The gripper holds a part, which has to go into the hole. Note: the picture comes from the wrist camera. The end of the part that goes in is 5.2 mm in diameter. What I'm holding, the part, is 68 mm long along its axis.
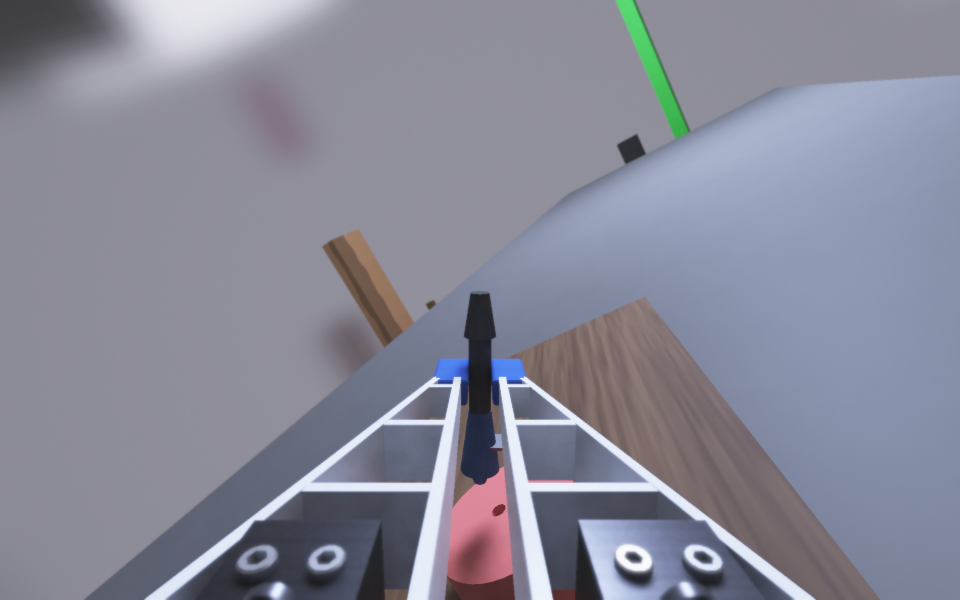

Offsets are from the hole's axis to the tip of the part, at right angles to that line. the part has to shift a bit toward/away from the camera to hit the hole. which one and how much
toward, 2 mm
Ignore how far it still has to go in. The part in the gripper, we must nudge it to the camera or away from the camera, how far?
To the camera, 2 mm.
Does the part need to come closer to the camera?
Yes.
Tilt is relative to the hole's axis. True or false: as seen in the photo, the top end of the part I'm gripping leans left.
False
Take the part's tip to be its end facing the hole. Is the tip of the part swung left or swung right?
It's swung left.
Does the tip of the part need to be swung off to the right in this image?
Yes.
